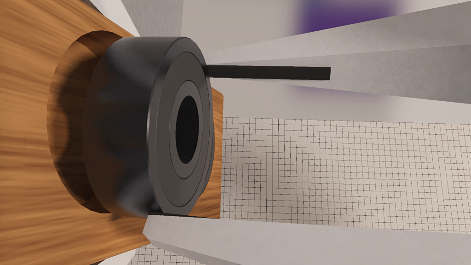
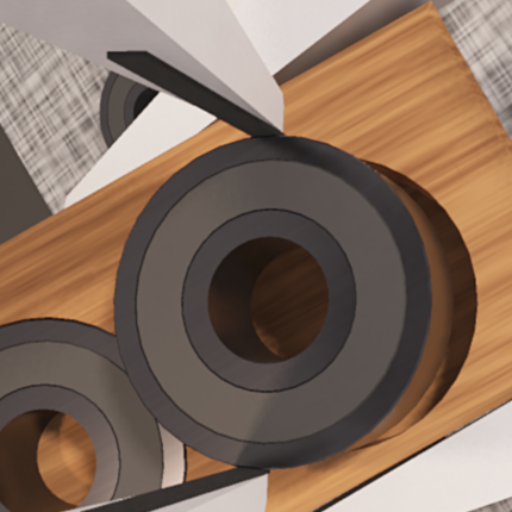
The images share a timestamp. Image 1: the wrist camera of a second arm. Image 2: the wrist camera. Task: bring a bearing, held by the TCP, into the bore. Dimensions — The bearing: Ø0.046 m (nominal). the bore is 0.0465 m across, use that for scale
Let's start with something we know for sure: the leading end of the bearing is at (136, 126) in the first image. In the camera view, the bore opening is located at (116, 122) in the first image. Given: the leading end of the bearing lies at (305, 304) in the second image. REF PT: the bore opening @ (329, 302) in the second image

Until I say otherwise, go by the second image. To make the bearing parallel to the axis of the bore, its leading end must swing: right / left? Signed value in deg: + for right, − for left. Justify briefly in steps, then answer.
Leading end at (305, 304)
10 mm back along its center line: (279, 301)
If it were straight, that would be at (287, 301)
The difference has a component of 7.1 px left
At about 6.98 px/mm, that's 7.1 / 6.98 = 1.0 mm
Its rear end leans asin(1.0 / 10) = 6° that way, so its leading end points right
=> -6

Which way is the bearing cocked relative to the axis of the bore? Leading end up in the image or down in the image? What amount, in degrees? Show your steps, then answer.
Leading end at (305, 304)
10 mm back along its center line: (279, 301)
If it were straight, that would be at (287, 301)
The difference has a component of 0.4 px up in the image
At about 7.08 px/mm, that's 0.4 / 7.08 = 0.1 mm
Its rear end leans asin(0.1 / 10) = 1° that way, so its leading end points down in the image
=> 1° down

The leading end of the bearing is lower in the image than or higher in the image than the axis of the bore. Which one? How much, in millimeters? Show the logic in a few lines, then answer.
Leading end at (305, 304), bore at (329, 302)
Gap along the axis ≈ 4.4 mm
Pushed straight in, it lands at (312, 306)
Its miss has a component of 3.3 px down in the image
Scale that way ≈ 6.4 px/mm
Offset = 3.3 / 6.4 = 0.5 mm
=> 0.5 mm lower

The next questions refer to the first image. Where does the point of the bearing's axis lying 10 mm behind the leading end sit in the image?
(172, 128)

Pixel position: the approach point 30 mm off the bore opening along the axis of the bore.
(225, 120)

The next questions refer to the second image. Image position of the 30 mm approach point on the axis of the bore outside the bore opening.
(274, 292)

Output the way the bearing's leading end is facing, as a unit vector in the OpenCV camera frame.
[0.16, 0.08, 0.98]

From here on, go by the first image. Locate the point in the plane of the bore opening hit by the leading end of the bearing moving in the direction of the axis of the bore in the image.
(121, 127)

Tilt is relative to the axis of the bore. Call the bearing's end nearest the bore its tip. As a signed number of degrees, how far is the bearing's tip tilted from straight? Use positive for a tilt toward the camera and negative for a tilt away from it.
+4°

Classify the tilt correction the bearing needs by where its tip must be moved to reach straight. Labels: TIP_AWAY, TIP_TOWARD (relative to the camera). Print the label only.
TIP_AWAY
